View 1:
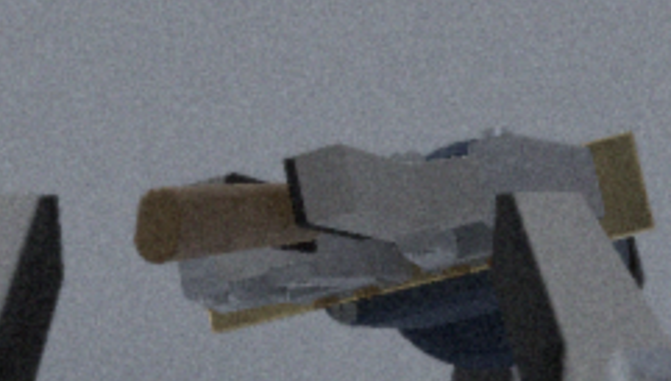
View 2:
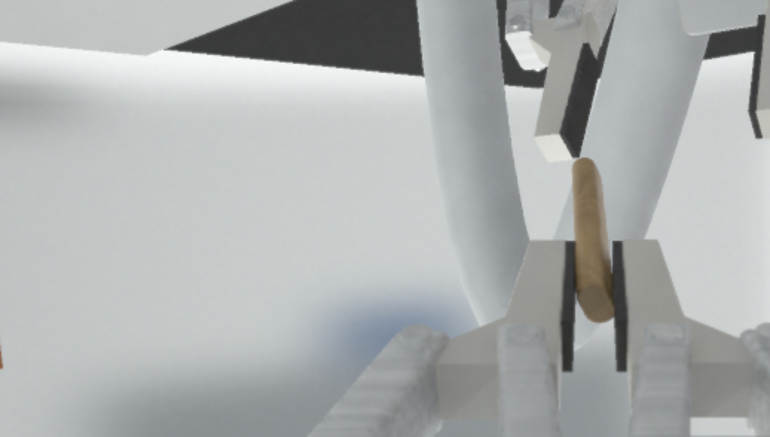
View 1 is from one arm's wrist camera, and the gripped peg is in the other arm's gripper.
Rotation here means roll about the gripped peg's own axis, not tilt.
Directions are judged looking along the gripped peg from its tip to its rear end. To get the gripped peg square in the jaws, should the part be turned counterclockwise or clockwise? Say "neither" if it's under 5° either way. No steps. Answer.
counterclockwise

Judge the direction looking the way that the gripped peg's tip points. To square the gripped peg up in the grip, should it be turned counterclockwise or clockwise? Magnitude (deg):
23° clockwise

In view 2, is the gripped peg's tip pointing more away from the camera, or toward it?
away

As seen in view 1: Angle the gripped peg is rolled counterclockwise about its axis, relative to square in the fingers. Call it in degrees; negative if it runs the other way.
-23

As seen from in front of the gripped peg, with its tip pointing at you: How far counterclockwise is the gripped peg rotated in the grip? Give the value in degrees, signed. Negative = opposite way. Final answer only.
-23
